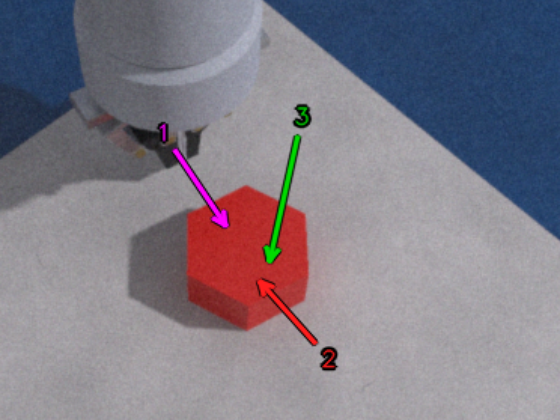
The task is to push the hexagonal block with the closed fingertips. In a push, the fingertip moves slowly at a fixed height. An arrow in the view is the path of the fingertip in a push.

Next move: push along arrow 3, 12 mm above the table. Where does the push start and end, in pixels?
From [297, 137] to [269, 260]

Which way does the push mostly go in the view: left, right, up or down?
down

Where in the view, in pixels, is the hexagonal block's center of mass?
[246, 257]

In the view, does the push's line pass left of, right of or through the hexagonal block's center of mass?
Right of it

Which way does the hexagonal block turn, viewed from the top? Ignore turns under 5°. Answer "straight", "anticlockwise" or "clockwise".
clockwise
